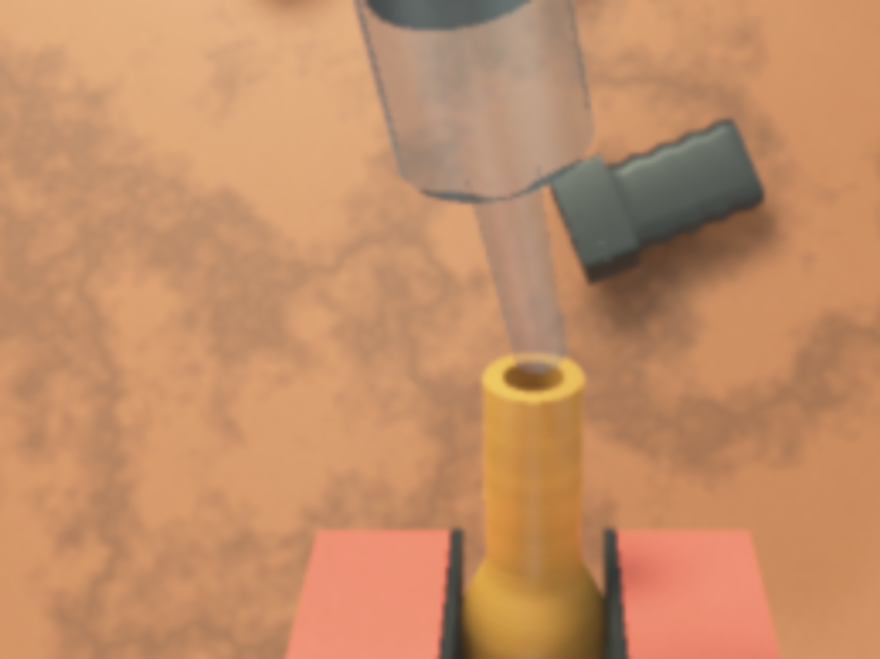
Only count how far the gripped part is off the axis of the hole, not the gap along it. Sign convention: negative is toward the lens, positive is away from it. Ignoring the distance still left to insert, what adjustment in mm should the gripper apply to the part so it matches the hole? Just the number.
15.6

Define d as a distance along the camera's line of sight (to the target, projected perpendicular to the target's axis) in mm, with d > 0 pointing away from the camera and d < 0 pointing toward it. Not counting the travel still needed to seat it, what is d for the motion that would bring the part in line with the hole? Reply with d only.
15.6

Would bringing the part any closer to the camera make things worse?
Yes

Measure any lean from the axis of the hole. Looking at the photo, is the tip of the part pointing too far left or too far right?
It's pointing too far right.

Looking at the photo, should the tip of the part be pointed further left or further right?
It should be pointed further left.

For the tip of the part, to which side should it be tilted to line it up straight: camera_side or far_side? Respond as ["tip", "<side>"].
["tip", "camera_side"]

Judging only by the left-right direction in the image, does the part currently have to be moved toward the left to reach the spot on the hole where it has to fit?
Yes

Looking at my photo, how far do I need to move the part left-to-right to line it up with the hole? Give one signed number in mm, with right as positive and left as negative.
-0.6 mm

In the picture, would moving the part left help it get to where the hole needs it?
Yes
